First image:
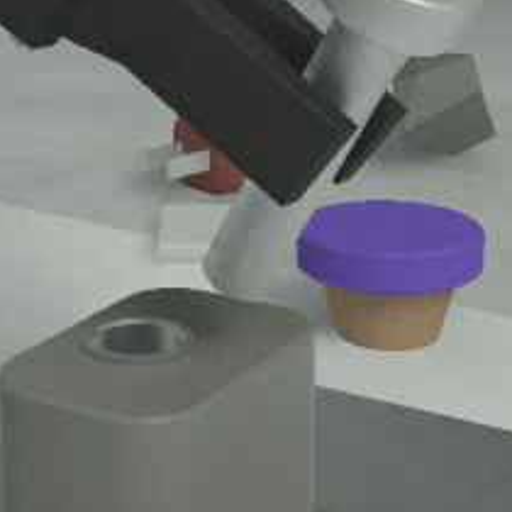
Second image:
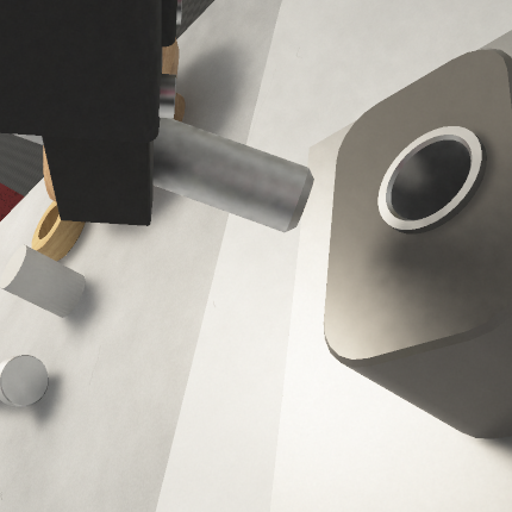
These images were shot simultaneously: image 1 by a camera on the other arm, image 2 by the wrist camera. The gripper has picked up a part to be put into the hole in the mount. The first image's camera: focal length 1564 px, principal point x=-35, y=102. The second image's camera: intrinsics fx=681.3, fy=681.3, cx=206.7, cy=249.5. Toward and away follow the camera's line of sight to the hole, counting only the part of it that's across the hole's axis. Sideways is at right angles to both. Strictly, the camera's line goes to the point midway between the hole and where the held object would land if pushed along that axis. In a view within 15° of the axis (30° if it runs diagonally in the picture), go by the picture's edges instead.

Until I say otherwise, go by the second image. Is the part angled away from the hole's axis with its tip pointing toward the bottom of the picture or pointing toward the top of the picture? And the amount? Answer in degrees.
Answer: up, 18°
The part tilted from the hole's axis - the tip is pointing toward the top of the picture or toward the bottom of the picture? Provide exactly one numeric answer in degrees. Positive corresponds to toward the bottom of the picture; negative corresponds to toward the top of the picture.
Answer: -18
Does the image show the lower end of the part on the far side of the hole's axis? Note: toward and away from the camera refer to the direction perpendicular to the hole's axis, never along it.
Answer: yes
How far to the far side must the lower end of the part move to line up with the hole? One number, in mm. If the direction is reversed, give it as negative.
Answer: -5.7
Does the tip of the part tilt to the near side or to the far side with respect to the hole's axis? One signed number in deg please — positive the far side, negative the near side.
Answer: -28
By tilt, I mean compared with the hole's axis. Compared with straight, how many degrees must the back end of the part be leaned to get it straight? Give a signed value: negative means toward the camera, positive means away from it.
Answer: -28°
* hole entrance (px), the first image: x=136, y=336
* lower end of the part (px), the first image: x=231, y=279
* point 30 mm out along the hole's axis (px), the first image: x=132, y=168
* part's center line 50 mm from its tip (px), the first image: x=358, y=55
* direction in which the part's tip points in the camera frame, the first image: [-0.27, 0.73, 0.63]
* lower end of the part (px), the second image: x=304, y=203
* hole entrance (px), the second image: x=426, y=177
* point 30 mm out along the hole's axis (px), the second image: x=301, y=71
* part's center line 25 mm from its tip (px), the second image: x=166, y=153
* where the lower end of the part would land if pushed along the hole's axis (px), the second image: x=350, y=235
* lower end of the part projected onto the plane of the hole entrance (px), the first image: x=232, y=345
